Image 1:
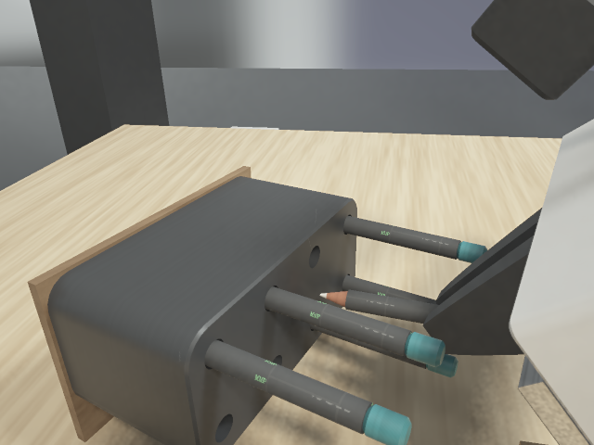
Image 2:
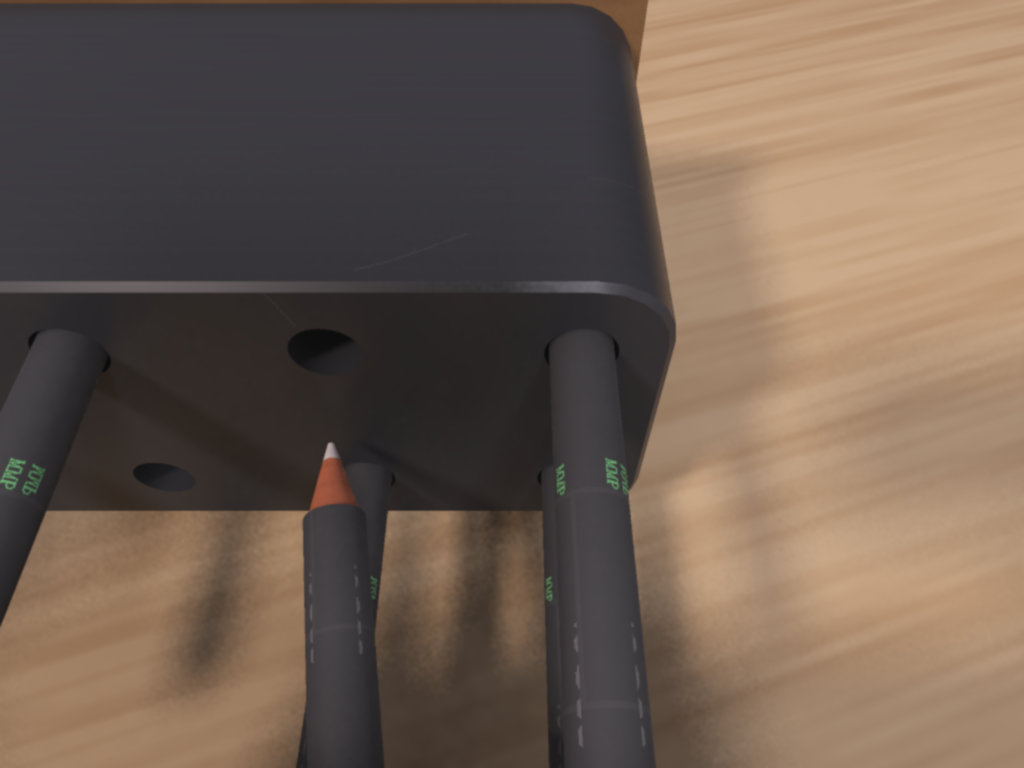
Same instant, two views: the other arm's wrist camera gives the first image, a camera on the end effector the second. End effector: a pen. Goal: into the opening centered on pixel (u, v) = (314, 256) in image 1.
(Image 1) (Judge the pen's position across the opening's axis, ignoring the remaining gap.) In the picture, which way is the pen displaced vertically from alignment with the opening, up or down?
Down
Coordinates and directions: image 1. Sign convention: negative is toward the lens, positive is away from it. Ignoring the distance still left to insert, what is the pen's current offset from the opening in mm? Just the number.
7.5
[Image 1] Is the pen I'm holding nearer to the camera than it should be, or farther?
It's farther than it should be.
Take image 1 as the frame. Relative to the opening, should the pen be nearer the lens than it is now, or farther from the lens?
Nearer
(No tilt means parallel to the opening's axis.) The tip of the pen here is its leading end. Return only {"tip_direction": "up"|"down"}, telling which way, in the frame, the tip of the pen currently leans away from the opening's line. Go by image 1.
{"tip_direction": "down"}
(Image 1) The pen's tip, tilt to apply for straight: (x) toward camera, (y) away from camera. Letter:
y
